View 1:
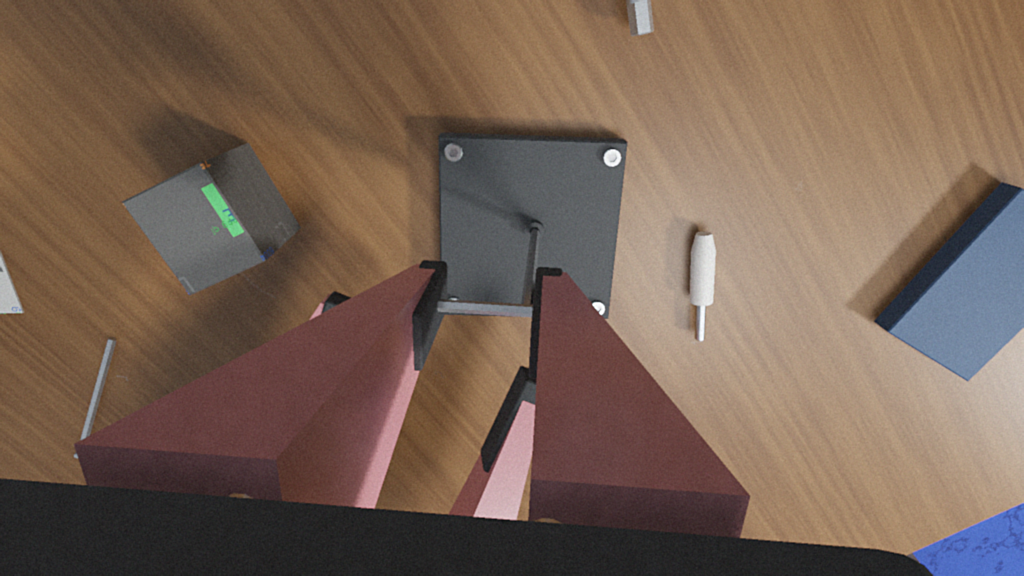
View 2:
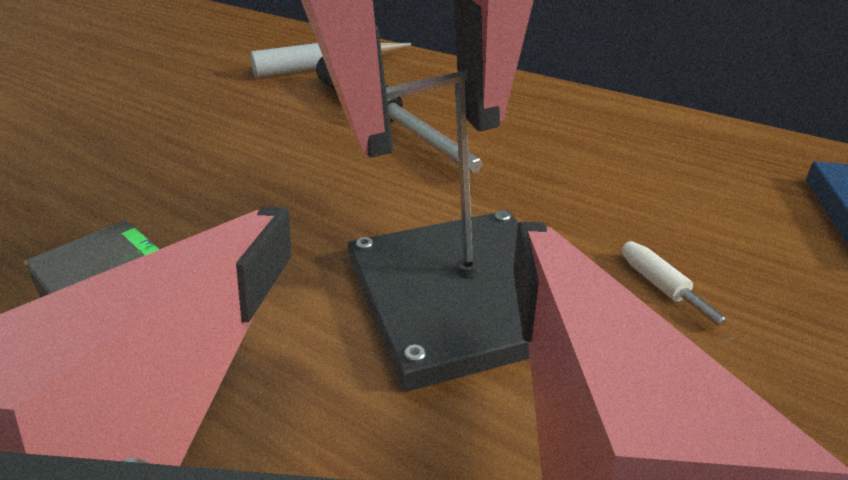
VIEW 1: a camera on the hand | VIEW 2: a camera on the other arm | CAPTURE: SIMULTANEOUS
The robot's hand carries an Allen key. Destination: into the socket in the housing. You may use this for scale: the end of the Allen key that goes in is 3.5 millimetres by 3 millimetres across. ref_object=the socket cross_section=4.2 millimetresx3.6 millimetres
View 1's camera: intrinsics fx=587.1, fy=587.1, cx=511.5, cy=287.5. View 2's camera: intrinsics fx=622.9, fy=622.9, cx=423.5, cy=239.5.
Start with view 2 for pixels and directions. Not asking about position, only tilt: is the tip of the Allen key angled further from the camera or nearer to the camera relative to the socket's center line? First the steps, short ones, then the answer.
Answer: If it were straight, the Allen key would be seen about 53° from end-on
It's seen about 51° from end-on
Its back end leans 53 - 51 = 2° nearer to the camera, so its tip points further from the camera
Answer: further
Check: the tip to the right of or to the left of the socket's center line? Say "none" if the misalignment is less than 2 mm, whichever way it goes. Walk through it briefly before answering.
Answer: Tip at (468, 259), socket at (467, 263)
Gap along the axis ≈ 1.8 mm
Pushed straight in, it lands at (468, 263)
Its miss has a component of 0.4 px to the right
Scale that way ≈ 2.81 px/mm
Offset = 0.4 / 2.81 = 0.1 mm
Answer: none
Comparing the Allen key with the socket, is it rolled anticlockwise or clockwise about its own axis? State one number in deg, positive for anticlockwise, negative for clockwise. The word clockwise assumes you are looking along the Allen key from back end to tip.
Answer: 0
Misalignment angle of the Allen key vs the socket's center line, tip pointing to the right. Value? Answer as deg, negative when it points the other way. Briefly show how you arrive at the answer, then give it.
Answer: Tip at (468, 259)
50 mm back along its center line: (462, 133)
If it were straight, that would be at (474, 130)
The difference has a component of 12.2 px to the left
At about 3.26 px/mm, that's 12.2 / 3.26 = 3.7 mm
Its back end leans asin(3.7 / 50) = 4° that way, so its tip points to the right
Answer: 4
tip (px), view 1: (535, 233)
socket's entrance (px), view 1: (534, 231)
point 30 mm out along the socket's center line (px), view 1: (539, 259)
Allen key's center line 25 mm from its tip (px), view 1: (532, 255)
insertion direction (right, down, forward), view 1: [-0.01, -0.39, 0.92]
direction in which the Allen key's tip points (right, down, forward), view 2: [0.08, 0.79, 0.61]
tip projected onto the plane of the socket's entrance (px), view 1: (535, 231)
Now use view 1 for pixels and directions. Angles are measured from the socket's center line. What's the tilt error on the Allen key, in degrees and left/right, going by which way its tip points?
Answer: 5° right
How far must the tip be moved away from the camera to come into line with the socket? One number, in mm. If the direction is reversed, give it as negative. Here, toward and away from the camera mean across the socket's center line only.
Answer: 0.1
